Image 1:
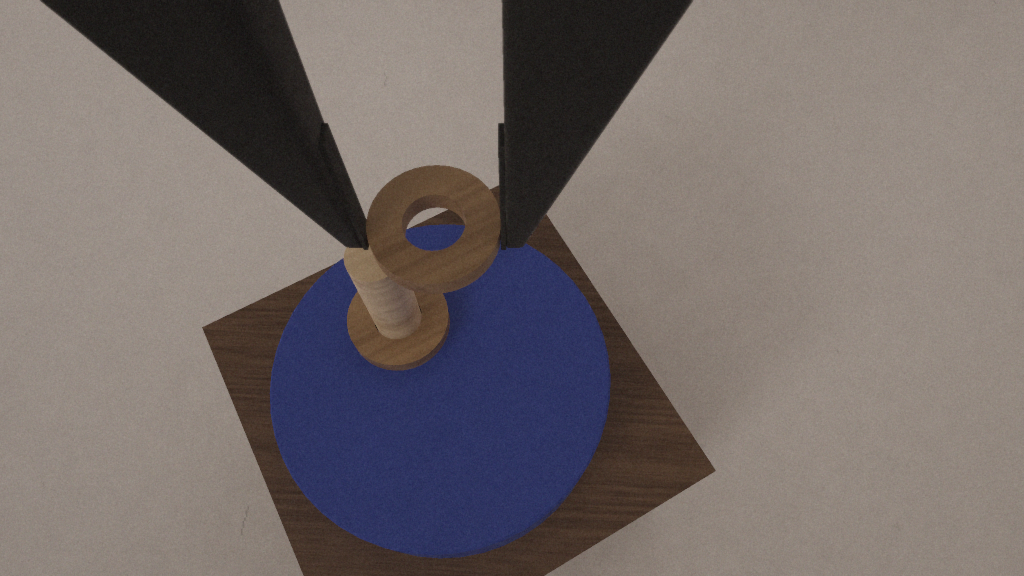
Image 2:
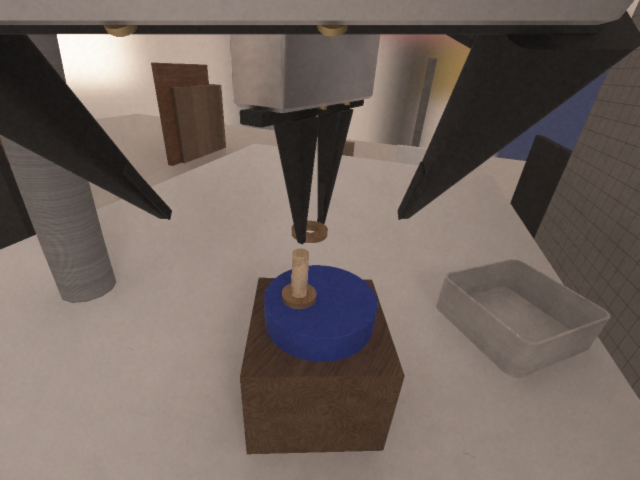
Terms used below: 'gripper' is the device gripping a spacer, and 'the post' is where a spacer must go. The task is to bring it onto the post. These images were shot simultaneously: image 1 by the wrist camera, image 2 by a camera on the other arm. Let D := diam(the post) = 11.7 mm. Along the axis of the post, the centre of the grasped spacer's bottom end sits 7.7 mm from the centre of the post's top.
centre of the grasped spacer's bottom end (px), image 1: (436, 234)
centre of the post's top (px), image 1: (371, 256)
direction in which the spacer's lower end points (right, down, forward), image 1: [0.00, 0.39, 0.92]
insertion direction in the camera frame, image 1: [0.00, 0.39, 0.92]
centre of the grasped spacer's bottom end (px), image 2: (309, 234)
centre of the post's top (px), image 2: (300, 252)
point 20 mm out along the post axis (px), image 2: (301, 226)
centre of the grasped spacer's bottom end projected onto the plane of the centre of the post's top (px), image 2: (308, 243)
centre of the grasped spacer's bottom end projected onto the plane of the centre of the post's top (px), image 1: (440, 251)
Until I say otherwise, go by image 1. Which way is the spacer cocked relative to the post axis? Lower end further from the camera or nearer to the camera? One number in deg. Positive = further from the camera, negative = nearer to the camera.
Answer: 0.0
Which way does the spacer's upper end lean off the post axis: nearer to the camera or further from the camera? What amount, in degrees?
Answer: 0.0°
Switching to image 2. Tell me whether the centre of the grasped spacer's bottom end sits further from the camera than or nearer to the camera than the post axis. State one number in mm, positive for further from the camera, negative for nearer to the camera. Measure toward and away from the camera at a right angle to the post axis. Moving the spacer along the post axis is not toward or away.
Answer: 12.9
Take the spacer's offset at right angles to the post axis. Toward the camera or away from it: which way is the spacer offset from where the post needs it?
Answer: Away
